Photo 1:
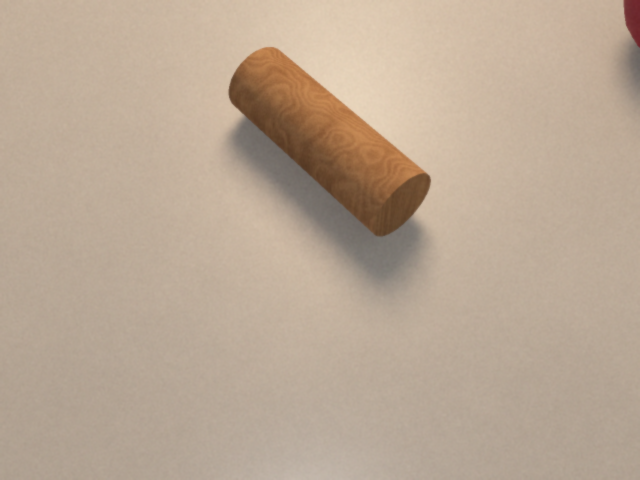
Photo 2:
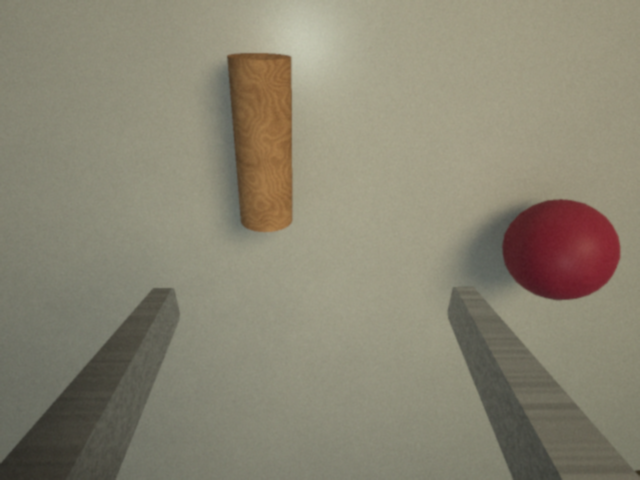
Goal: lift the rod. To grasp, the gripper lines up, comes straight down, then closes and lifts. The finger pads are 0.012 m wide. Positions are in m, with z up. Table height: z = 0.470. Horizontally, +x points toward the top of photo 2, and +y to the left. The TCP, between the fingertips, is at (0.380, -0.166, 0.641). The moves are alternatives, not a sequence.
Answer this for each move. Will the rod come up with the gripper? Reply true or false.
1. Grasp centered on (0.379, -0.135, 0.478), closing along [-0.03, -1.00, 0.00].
true
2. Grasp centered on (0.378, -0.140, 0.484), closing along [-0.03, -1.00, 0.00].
true
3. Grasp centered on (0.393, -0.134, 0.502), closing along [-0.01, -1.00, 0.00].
false
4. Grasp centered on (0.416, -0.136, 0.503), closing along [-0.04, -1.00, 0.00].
false
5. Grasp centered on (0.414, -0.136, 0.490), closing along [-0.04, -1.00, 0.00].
true
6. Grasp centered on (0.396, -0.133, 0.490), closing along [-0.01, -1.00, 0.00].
true
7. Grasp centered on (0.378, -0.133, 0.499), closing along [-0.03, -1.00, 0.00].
false
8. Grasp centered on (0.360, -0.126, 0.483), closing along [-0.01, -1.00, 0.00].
true
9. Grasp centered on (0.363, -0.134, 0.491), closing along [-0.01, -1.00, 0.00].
true
